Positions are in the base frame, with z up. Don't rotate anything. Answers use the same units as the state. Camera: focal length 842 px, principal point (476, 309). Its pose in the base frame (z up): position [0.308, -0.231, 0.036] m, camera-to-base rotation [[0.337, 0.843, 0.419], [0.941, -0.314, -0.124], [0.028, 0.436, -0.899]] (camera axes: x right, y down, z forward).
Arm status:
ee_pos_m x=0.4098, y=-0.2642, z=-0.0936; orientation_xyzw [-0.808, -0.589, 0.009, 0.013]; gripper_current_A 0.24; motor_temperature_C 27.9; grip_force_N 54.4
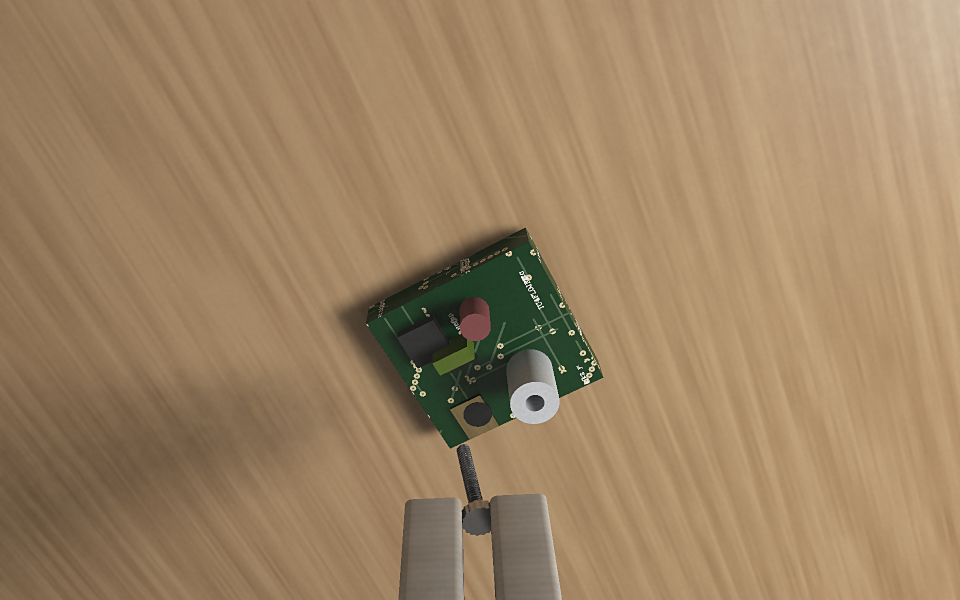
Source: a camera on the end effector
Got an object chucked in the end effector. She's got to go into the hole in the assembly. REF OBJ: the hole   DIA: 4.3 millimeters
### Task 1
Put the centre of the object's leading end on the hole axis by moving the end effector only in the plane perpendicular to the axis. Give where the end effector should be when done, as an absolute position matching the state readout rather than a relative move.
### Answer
x=0.4105, y=-0.2474, z=-0.0936
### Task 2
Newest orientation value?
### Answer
[-0.808, -0.589, 0.009, 0.013]
